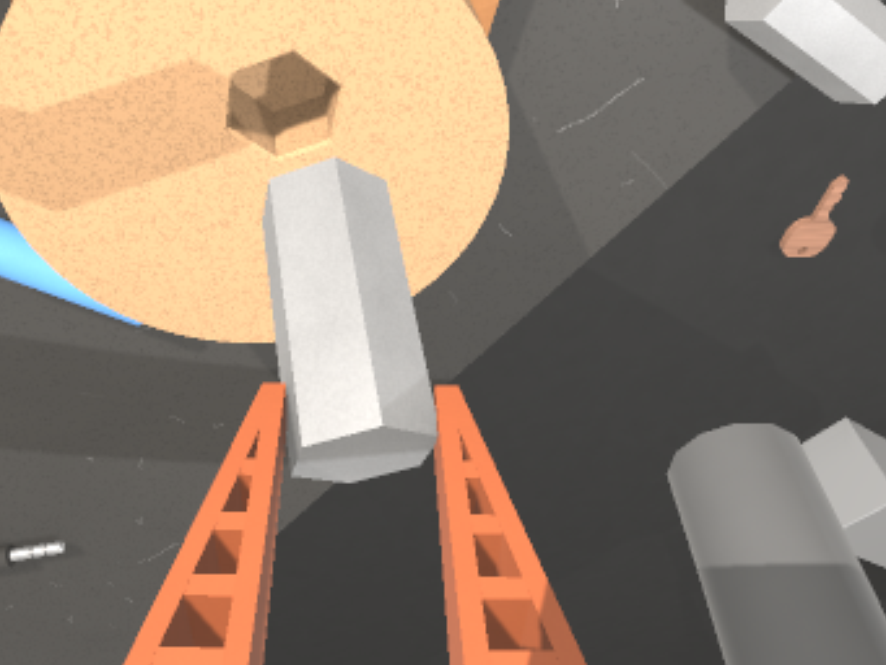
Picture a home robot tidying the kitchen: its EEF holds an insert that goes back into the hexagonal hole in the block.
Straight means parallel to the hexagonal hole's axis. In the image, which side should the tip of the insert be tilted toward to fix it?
Right
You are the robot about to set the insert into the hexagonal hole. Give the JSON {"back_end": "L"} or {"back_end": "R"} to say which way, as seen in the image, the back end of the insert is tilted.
{"back_end": "R"}
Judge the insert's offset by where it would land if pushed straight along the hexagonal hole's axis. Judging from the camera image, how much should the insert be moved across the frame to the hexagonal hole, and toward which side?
7 mm toward the left
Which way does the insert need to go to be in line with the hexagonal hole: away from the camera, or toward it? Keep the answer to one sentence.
It needs to go toward the camera.
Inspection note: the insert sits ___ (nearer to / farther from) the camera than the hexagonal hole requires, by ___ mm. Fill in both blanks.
Farther from, 2 mm
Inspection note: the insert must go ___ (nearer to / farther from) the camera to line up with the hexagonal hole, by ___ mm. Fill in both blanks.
Nearer to, 2 mm
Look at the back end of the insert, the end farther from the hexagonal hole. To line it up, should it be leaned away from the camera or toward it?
Toward it
